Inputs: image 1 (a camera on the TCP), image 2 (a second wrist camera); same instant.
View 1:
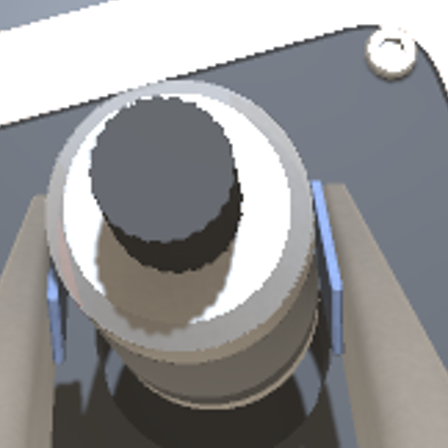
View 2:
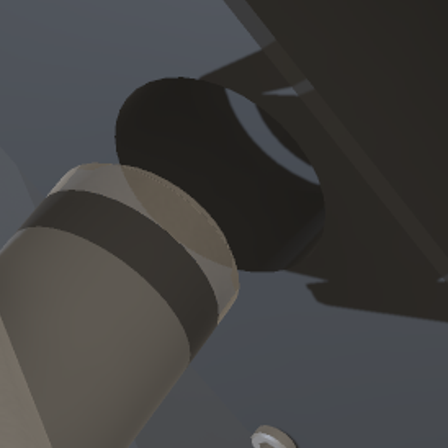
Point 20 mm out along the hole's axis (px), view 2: [112, 292]
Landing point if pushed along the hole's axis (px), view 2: [198, 182]
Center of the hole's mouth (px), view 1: [212, 333]
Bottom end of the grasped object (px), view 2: [153, 232]
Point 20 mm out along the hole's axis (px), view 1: [212, 301]

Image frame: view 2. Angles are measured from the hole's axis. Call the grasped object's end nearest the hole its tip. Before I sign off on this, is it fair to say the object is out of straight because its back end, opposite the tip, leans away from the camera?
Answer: Yes

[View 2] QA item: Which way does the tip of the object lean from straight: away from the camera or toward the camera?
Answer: The tip leans 2° toward the camera.
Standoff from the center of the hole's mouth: 9.3 mm

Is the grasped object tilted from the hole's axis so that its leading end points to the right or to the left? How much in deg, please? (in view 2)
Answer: Left, 4°

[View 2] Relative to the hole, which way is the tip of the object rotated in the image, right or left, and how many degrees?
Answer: Left, 4 degrees

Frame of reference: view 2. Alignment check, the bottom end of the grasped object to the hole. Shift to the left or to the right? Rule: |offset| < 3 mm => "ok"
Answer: ok

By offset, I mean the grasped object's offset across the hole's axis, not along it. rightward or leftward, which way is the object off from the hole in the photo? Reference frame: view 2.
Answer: leftward
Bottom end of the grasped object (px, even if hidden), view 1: [211, 297]
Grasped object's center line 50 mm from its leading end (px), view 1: [166, 182]
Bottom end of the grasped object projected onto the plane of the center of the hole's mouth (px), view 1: [211, 312]
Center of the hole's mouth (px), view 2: [213, 180]
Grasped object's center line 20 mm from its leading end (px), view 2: [55, 356]

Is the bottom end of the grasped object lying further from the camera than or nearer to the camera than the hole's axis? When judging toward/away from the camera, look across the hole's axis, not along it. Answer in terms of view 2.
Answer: Further

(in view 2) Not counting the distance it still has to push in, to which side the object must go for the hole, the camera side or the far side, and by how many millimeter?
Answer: To the camera side, 2.1 mm.
